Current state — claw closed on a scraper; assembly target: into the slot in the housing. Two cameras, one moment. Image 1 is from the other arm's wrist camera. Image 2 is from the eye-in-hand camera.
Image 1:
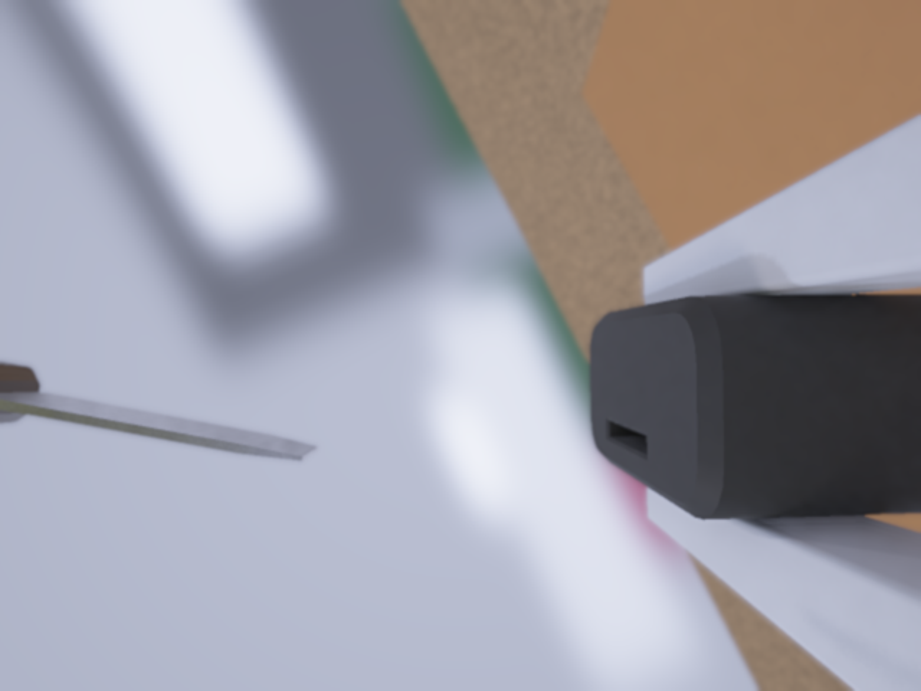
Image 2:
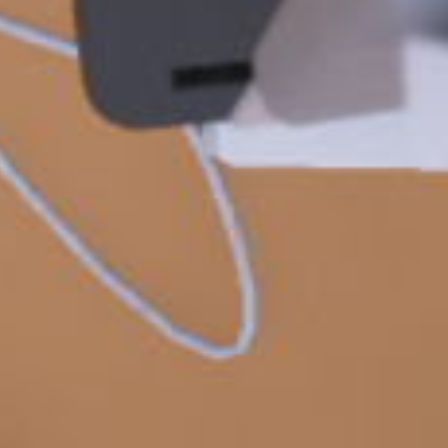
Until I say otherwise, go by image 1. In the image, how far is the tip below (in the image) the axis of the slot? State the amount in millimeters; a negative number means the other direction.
1.5

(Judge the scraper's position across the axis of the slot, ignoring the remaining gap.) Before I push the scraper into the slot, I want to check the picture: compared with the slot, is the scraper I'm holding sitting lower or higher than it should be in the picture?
lower

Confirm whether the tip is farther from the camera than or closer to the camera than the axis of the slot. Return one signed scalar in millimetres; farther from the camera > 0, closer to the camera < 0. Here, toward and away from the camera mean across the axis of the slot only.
-3.0

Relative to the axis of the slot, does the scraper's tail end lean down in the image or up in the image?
up

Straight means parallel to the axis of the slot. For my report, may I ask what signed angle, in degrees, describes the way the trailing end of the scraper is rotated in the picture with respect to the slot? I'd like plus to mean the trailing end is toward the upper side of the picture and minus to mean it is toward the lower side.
+12°

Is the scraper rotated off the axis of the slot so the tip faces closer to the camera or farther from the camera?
farther

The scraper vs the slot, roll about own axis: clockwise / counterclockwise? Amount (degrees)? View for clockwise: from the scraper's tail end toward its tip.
counterclockwise, 4°

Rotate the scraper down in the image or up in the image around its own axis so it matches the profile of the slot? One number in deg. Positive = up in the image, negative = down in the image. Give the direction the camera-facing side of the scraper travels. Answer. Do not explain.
-4
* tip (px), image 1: (311, 453)
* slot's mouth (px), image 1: (624, 436)
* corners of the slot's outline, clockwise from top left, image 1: (606, 420), (645, 436), (646, 456), (606, 437)
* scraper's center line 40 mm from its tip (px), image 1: (36, 402)
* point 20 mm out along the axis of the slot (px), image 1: (498, 439)
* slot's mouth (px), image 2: (241, 72)
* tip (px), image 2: (304, 115)
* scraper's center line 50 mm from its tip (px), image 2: (360, 61)
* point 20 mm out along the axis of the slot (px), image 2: (254, 85)
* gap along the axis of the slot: 48.2 mm
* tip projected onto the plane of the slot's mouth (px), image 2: (264, 76)
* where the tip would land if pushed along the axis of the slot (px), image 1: (631, 446)

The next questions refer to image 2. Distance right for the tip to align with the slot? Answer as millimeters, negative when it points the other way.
-3.3

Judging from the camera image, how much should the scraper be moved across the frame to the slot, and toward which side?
3.3 mm toward the left
